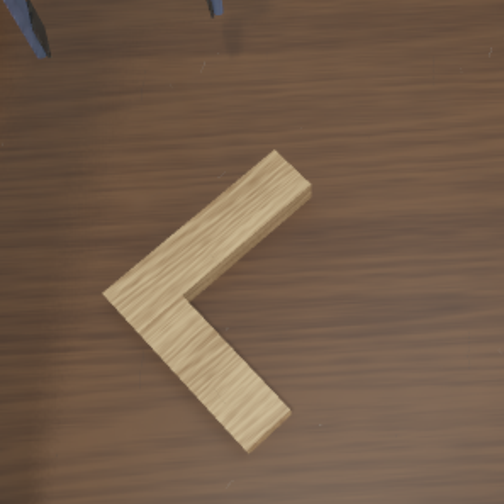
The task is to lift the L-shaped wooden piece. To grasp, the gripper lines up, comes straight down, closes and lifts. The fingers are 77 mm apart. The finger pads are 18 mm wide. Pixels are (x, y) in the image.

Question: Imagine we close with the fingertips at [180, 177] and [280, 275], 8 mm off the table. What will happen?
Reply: It's held firmly, and lifts cleanly.
